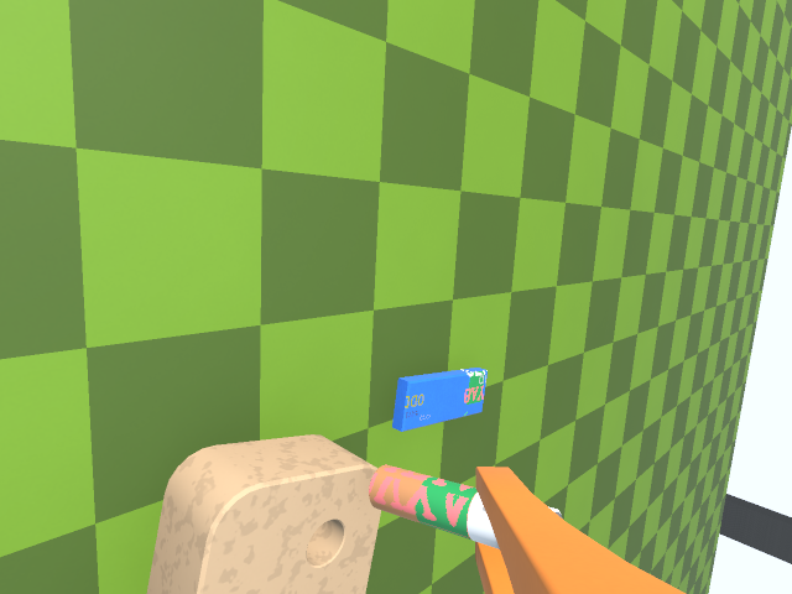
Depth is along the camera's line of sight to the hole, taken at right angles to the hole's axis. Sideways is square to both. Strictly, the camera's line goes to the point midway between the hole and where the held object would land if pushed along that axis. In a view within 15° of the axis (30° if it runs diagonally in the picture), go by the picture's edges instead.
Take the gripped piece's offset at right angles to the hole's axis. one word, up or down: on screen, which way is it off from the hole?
up
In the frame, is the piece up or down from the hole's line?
It's up from the line in the frame.
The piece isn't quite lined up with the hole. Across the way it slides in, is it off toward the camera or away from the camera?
away
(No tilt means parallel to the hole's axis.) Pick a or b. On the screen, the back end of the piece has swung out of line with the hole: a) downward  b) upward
b
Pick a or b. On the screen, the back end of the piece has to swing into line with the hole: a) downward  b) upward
a
